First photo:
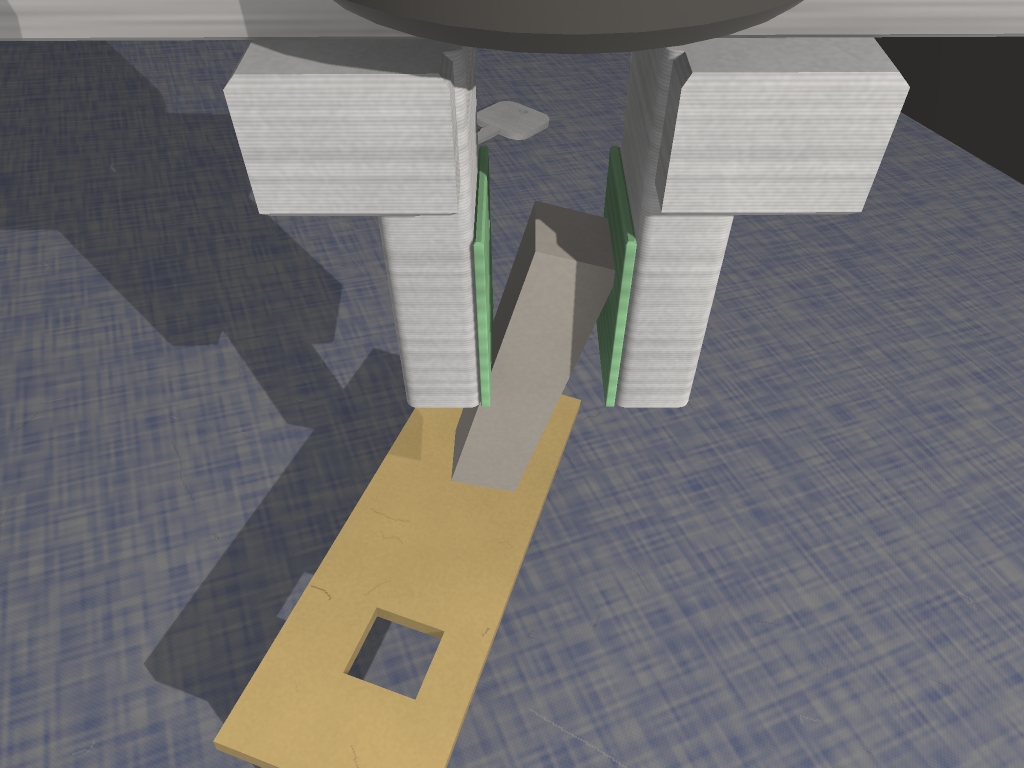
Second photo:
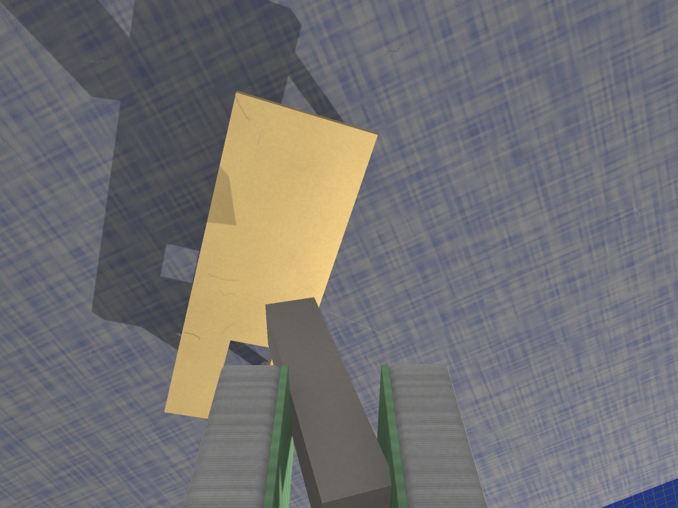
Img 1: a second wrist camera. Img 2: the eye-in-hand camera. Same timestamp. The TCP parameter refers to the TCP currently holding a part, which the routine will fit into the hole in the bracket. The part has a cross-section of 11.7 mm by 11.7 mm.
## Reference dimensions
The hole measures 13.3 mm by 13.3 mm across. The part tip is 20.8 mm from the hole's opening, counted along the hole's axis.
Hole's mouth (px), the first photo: (395, 651)
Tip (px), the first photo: (484, 460)
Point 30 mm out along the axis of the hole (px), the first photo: (393, 552)
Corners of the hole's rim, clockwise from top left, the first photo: (376, 607), (444, 631), (415, 699), (342, 672)
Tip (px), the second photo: (290, 320)
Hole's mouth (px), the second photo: (247, 362)
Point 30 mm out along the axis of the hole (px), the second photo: (241, 438)
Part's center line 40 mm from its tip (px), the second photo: (337, 454)
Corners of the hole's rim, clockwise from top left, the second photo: (230, 340), (275, 348), (264, 383), (220, 376)
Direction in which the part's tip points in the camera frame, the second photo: [-0.28, -0.47, 0.84]
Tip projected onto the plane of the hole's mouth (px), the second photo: (288, 279)
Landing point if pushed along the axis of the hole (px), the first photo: (476, 528)
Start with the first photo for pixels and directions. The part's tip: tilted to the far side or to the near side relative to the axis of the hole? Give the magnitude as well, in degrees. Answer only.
Far side, 3.9°
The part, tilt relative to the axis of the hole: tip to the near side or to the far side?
Far side
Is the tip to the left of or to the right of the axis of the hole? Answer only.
Right
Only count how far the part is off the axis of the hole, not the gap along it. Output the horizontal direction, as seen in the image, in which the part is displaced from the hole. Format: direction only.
right
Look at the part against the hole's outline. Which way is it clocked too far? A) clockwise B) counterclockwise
B
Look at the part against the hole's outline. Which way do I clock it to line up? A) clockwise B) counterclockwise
A
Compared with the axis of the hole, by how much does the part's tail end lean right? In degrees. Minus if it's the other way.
9.7
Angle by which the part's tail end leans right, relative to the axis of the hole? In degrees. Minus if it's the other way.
9.7
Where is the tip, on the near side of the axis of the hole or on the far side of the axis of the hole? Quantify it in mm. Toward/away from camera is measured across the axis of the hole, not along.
Far side, 27 mm
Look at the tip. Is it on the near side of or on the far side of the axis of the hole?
Far side
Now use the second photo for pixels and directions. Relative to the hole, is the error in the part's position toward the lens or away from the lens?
Toward the lens
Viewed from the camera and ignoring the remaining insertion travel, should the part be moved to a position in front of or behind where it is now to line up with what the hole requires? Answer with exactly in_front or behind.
behind
